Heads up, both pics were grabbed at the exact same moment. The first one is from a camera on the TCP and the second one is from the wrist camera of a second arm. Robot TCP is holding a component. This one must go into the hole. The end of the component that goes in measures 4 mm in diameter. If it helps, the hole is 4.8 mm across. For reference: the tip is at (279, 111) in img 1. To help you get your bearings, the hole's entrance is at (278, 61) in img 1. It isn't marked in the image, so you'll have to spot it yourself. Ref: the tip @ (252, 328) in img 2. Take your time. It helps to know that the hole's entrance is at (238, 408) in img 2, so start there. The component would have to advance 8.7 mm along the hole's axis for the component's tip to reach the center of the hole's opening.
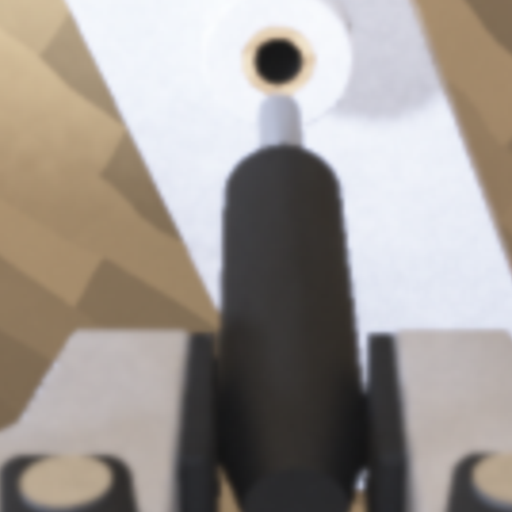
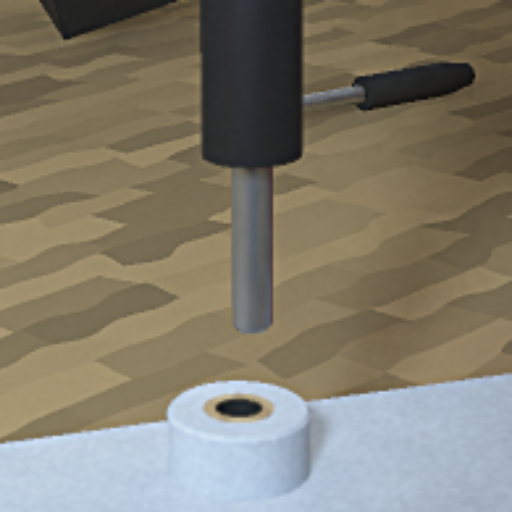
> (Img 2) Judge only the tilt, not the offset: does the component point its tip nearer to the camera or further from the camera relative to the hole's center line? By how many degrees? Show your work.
If it were straight, the component would be seen about 68° from end-on
It's seen about 68° from end-on
Its rear end leans 68 - 68 = 0°
Answer: 0 degrees
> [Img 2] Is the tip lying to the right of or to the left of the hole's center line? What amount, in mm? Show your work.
Tip at (252, 328), hole at (238, 408)
Gap along the axis ≈ 8.7 mm
Pushed straight in, it lands at (252, 408)
Its miss has a component of 13.6 px to the right
Scale that way ≈ 10.01 px/mm
Offset = 13.6 / 10.01 = 1.4 mm
Answer: Right, 1.4 mm
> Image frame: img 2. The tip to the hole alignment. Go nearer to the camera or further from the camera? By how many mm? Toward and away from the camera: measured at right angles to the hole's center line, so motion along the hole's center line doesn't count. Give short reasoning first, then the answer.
Img 2: tip at (252, 328), hole at (238, 408)
Img 1: tip at (279, 111), hole at (278, 61)
Let g be the gap along the axis, d the offset away from img 2's camera, and s the offset to the right in img 2
s ≈ 1.4 mm
In img 2 it looks 7.9 mm out along the axis: 0.91 g + 0.42 d = 7.9
In img 1 it looks -0.1 mm across the axis (right is positive): 1.0 d = -0.1
Solving: g = 8.7 mm, d = -0.1 mm
Answer: Further, 0.1 mm
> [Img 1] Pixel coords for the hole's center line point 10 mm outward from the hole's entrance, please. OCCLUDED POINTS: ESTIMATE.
(280, 102)
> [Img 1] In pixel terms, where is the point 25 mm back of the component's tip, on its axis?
(284, 239)
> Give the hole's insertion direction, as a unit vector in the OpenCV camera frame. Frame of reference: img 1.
[-0.03, -0.51, 0.86]
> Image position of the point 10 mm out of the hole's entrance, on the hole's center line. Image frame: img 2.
(238, 316)
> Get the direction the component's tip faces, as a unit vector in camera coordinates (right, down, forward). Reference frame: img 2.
[0.05, 0.94, 0.33]
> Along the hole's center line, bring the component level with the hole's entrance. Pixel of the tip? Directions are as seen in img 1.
(277, 75)
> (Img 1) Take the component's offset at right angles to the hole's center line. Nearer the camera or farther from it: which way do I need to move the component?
Nearer the camera.
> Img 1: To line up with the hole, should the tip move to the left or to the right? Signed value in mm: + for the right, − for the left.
0.1
